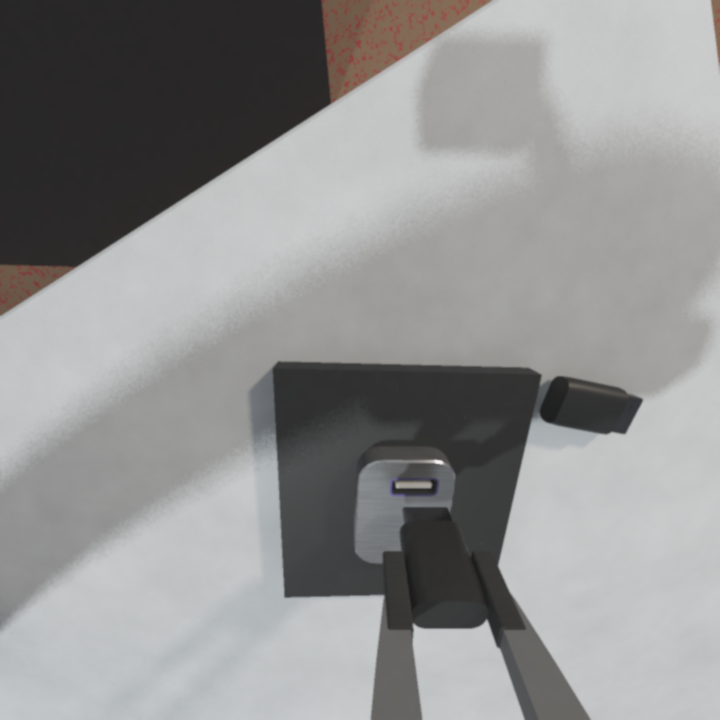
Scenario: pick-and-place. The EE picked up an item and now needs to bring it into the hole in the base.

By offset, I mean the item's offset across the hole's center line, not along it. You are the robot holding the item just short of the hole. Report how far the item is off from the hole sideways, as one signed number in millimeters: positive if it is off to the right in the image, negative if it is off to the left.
+1.0 mm
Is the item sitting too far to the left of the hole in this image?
No
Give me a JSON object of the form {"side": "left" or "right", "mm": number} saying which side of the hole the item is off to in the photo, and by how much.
{"side": "right", "mm": 1.0}
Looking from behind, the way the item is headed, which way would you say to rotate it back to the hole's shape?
Clockwise.
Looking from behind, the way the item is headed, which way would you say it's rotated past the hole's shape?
Counterclockwise.
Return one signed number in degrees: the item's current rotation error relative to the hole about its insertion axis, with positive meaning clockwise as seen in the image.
-2
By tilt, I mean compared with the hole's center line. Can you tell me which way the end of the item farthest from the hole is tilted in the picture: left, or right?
Left
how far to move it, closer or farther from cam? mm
closer, 8.6 mm
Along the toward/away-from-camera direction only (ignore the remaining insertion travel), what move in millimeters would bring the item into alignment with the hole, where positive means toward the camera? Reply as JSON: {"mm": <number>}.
{"mm": 8.6}
